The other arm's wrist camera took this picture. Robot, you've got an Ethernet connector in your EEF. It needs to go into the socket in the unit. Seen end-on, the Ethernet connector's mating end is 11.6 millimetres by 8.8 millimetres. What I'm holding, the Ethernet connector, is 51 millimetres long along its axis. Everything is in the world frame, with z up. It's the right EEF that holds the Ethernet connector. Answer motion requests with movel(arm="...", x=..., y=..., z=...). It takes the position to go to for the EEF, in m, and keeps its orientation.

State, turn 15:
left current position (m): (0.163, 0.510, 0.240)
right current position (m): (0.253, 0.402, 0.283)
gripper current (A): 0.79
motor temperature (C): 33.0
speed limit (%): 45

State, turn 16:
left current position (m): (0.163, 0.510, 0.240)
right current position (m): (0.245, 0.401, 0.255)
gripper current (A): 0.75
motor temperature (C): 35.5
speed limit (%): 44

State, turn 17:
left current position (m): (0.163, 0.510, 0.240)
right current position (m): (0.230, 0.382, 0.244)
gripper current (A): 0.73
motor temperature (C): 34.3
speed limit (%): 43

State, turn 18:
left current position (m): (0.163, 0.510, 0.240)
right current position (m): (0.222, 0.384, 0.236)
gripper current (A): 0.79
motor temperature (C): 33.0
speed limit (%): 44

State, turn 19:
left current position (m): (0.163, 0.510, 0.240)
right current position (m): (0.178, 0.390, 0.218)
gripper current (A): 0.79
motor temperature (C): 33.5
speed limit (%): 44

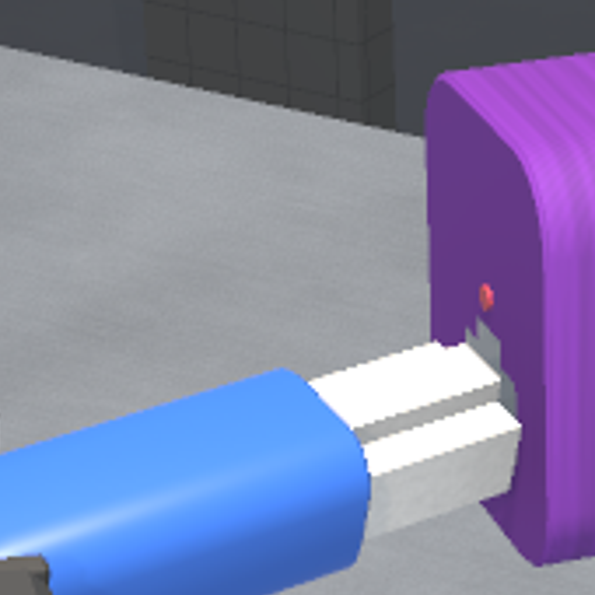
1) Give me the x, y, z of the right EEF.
(0.178, 0.390, 0.218)
